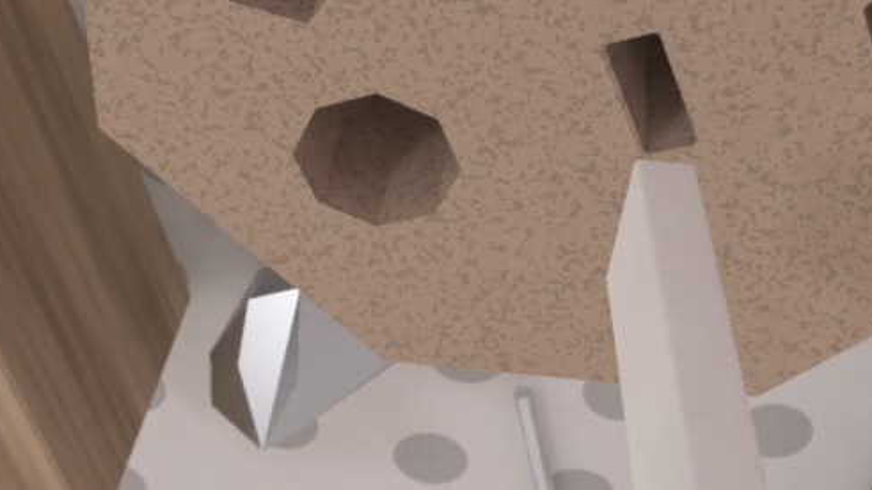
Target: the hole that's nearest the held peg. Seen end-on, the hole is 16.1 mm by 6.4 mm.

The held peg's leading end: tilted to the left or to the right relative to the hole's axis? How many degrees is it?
7° left
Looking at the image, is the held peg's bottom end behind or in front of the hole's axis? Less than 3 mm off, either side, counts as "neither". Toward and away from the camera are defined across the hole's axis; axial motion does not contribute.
neither
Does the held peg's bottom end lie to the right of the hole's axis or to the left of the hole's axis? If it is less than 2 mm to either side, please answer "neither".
neither
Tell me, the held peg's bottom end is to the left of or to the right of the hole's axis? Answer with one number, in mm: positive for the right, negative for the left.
0.0
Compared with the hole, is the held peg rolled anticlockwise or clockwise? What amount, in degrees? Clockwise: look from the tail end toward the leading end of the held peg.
28° clockwise
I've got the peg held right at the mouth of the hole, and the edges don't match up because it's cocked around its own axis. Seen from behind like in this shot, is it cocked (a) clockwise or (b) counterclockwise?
a
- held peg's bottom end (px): (649, 224)
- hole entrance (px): (652, 97)
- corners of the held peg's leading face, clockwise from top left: (635, 159), (696, 165), (663, 286), (605, 281)
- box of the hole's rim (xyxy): [603, 34, 698, 158]
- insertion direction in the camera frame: [0.07, -0.54, 0.84]
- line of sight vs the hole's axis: 36°
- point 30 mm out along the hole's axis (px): (648, 280)
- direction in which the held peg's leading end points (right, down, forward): [-0.06, -0.53, 0.85]
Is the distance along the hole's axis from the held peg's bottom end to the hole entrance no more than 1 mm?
no
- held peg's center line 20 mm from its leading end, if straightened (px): (647, 370)
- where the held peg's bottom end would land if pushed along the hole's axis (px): (652, 98)
